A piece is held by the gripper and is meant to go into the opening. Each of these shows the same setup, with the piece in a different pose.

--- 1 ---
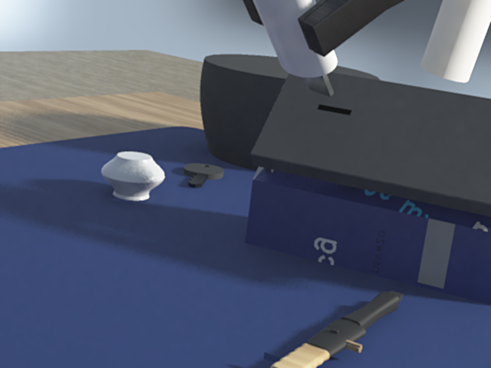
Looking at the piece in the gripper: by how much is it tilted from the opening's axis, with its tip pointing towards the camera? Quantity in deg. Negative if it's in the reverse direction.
8
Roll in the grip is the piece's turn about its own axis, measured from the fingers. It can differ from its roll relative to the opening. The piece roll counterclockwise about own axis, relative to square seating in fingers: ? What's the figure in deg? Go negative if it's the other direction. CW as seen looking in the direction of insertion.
8
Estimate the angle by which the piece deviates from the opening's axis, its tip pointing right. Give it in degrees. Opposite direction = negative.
9
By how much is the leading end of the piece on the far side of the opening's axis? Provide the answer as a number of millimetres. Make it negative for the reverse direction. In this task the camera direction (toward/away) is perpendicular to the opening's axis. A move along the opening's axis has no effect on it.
-0.3

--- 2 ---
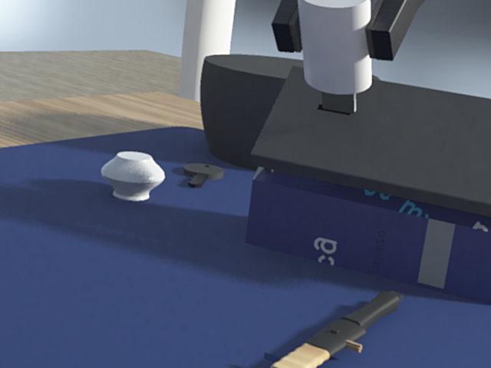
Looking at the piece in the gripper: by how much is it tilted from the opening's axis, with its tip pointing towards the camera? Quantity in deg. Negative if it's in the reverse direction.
6
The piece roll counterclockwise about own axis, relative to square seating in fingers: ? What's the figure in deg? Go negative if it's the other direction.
0
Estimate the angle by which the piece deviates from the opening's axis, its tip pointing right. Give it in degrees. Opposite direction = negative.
-5
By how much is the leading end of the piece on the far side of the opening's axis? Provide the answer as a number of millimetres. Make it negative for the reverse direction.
-2.3

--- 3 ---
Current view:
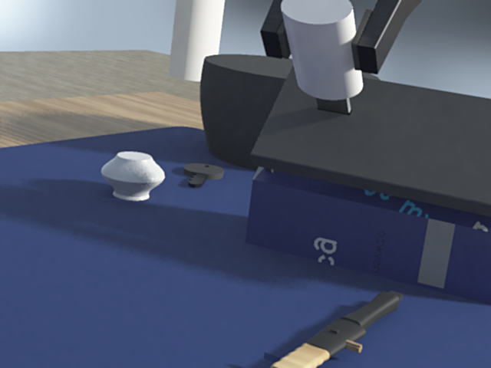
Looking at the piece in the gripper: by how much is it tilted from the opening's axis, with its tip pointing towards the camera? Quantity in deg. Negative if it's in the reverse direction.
0
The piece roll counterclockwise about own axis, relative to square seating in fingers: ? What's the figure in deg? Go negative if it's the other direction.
0
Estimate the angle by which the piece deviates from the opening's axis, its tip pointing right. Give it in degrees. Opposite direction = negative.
0
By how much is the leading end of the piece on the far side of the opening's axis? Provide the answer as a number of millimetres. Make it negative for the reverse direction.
0.0

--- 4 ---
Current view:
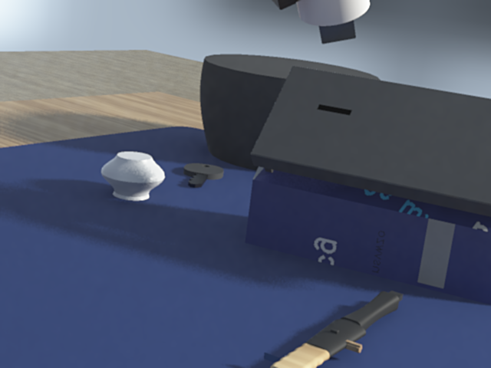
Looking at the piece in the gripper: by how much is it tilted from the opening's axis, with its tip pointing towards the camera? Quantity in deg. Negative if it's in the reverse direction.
0
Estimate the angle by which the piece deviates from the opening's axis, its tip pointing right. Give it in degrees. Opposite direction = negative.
0
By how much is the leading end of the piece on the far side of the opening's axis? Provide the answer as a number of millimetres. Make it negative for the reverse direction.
11.1
